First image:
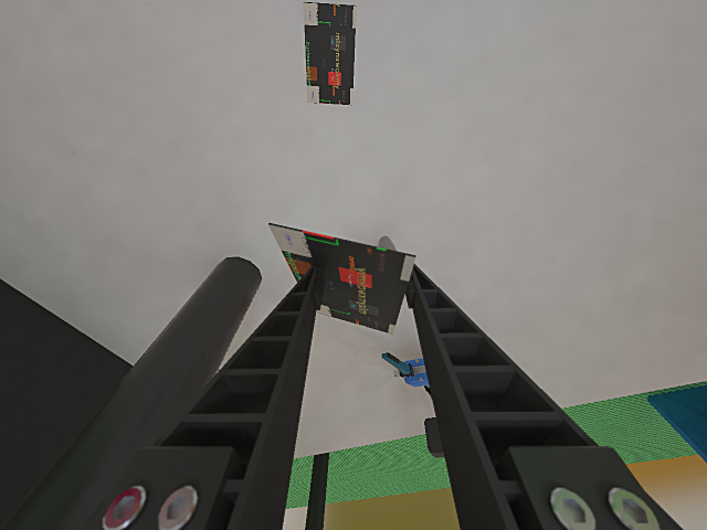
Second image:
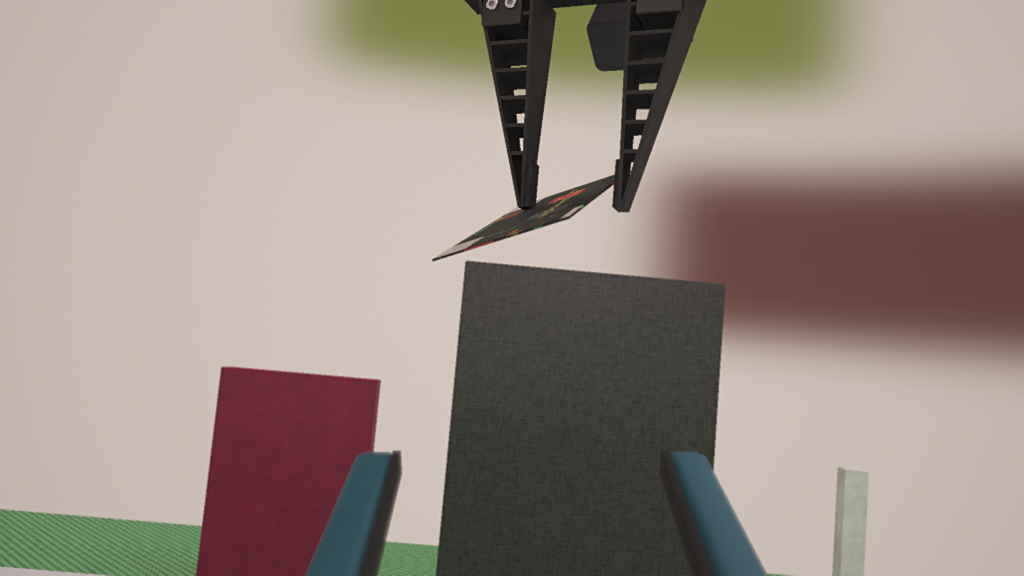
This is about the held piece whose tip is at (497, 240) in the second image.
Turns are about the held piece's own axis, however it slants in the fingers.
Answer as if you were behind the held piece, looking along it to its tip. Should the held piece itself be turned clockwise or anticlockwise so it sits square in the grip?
Anticlockwise

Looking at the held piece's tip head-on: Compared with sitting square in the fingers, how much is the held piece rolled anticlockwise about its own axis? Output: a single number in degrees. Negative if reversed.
+18

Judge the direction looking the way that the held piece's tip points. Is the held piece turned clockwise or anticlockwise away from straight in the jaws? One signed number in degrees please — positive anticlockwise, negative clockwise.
-18
